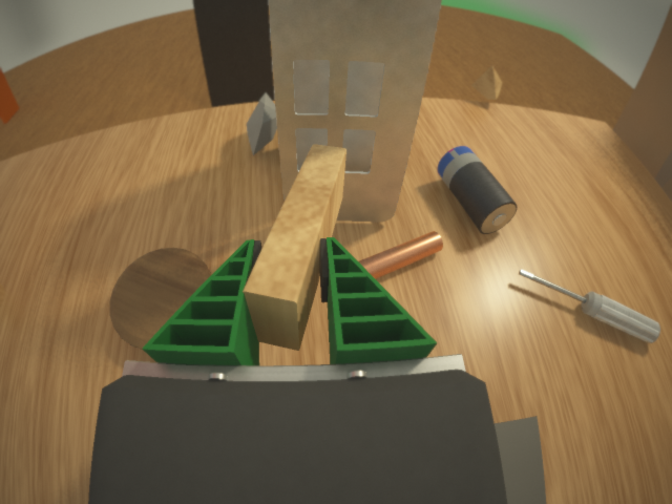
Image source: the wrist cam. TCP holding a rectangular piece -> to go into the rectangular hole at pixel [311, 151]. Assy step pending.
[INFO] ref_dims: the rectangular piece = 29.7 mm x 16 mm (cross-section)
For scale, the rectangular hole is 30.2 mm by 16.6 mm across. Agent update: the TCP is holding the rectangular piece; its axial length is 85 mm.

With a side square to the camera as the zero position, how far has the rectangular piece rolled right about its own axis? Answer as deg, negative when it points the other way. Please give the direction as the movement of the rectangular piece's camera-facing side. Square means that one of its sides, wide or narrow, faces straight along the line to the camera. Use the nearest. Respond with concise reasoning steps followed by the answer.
Across its leading end, its midline runs from [311, 170] to [344, 175]
Square to the camera, that would run from [312, 167] to [343, 178]
So it's rolled about 15° left
=> -15

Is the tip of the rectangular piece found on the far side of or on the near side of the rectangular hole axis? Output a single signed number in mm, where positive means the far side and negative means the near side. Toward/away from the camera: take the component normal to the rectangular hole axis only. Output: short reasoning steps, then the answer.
Leading end at [328, 172], rectangular hole at [311, 151]
Gap along the axis ≈ 24.0 mm
Pushed straight in, it lands at [328, 143]
Its miss has a component of 8.0 px to the near side
Scale that way ≈ 1.48 px/mm
Offset = 8.0 / 1.48 = 5.4 mm
=> -5.4

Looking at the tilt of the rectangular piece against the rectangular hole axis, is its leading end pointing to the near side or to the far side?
Far side

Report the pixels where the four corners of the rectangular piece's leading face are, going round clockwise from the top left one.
[312, 143], [346, 148], [342, 199], [311, 194]

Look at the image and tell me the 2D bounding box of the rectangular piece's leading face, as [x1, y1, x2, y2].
[311, 143, 346, 199]

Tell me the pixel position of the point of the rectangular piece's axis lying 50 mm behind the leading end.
[301, 244]

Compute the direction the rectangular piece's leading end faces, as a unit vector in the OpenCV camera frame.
[0.20, -0.72, 0.66]

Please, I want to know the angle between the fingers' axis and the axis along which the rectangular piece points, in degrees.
15 degrees

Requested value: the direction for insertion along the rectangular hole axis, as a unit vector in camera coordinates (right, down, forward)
[0.01, -0.82, 0.57]

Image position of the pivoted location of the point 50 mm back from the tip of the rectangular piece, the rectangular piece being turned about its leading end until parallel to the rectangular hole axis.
[327, 258]

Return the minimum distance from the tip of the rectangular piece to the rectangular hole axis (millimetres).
10.2 mm
